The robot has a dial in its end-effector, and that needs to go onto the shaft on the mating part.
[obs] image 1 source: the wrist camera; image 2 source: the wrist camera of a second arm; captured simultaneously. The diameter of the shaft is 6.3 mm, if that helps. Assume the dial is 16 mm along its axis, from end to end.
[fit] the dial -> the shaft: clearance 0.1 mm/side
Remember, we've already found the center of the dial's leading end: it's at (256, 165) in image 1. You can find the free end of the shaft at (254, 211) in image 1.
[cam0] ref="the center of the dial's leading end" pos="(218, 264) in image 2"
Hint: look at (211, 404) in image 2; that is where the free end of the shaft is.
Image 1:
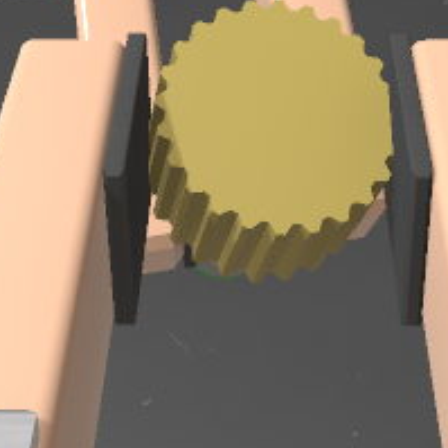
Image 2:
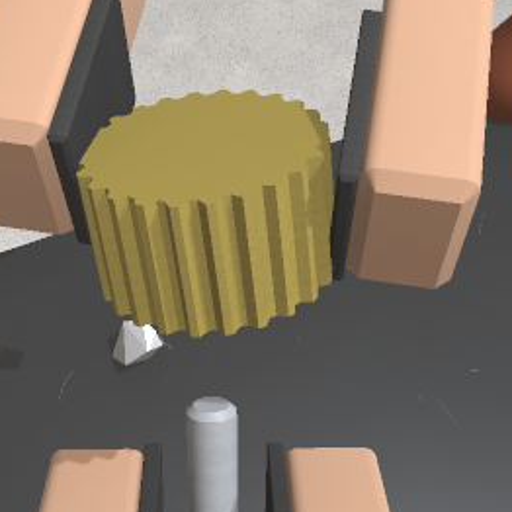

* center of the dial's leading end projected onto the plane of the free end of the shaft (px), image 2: (221, 417)

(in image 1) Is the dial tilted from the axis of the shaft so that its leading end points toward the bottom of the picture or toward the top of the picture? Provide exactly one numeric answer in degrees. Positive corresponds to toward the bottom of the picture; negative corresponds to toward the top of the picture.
+15
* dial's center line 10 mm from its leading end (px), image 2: (207, 188)

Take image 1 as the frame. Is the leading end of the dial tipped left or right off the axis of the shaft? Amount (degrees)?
4° left

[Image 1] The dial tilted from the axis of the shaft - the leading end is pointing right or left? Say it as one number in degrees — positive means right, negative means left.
-4

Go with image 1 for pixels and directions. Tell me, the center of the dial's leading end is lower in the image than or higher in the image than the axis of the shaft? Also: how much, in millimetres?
3.6 mm higher

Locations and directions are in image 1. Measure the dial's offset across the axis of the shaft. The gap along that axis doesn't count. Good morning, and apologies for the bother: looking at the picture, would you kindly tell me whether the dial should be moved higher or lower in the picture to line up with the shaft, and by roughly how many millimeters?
Lower, by 3.6 mm
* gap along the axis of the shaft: 19.5 mm
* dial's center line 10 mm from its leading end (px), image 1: (270, 131)
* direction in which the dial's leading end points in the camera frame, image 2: [0.11, 0.83, 0.55]
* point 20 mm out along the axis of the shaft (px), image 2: (208, 251)
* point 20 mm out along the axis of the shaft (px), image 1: (271, 196)
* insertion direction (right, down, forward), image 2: [0.01, 0.95, 0.32]
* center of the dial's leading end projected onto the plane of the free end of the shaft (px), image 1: (241, 183)

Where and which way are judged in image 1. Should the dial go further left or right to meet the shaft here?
right

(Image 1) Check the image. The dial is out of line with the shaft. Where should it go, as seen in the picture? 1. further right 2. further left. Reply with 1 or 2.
1

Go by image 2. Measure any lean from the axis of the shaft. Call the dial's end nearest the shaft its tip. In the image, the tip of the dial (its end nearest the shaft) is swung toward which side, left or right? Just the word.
right
